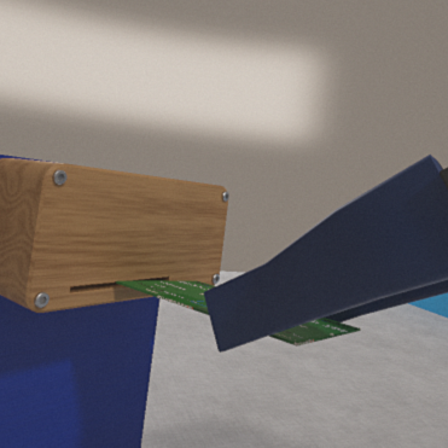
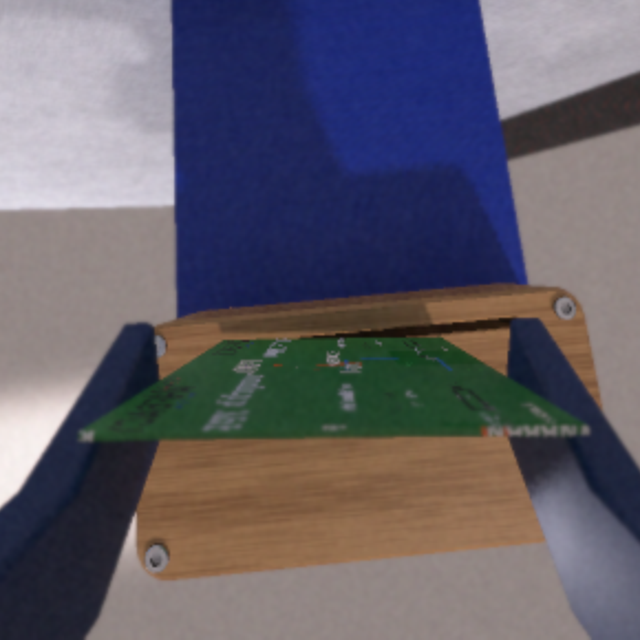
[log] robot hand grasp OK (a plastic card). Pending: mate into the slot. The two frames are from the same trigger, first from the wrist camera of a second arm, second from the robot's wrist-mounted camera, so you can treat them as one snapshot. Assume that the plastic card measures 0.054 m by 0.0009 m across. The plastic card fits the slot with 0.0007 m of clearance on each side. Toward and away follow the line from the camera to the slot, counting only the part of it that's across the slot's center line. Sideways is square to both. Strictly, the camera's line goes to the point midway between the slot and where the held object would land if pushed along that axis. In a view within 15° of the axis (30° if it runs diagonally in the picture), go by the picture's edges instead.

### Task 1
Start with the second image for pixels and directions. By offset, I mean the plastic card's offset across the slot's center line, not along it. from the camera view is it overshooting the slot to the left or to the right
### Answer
to the left
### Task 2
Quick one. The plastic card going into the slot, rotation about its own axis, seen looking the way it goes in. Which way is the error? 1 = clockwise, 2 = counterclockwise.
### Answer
1
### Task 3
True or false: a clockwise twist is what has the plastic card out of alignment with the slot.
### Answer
True
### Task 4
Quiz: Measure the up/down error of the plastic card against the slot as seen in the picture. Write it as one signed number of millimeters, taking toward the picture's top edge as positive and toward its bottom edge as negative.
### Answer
-2 mm
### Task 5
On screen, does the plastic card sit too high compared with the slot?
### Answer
No
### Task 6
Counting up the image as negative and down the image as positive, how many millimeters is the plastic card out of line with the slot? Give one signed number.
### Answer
+2 mm
